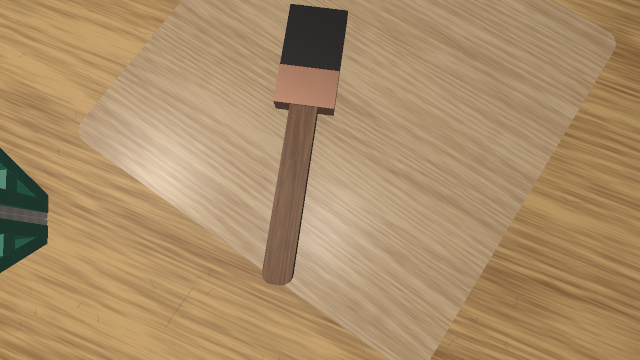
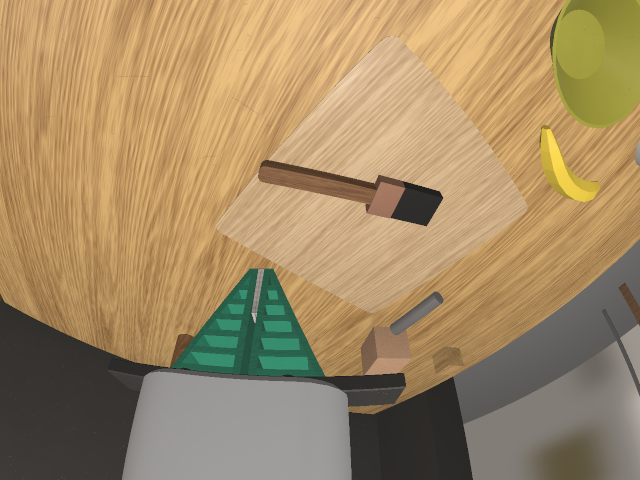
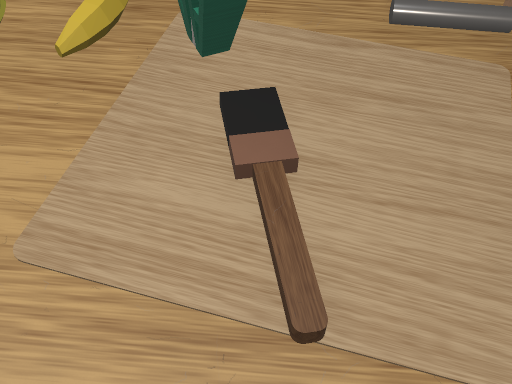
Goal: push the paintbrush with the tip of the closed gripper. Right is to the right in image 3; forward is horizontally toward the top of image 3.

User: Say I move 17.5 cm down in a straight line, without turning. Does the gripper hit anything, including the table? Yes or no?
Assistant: Yes
